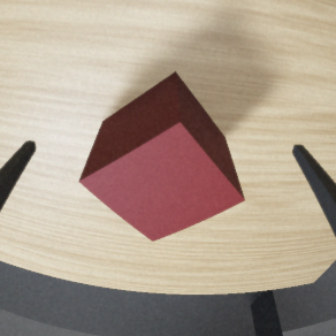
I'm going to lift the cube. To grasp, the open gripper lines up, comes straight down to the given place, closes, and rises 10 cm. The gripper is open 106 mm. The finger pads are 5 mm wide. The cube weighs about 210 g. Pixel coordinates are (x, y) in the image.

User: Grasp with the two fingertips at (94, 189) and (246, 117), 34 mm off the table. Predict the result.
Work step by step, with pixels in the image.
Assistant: Way in: clear.
The fingers overlap it by 28 mm from their tips.
Width at the pads: 62 mm
Once gripped, the pads press on it about 5° from head-on.
Weight: about 210 g
Center of mass: (164, 157), 3 mm horizontally from the middle of where it's gripped
The pads can hold that.
Answer: It's held firmly, and lifts cleanly.
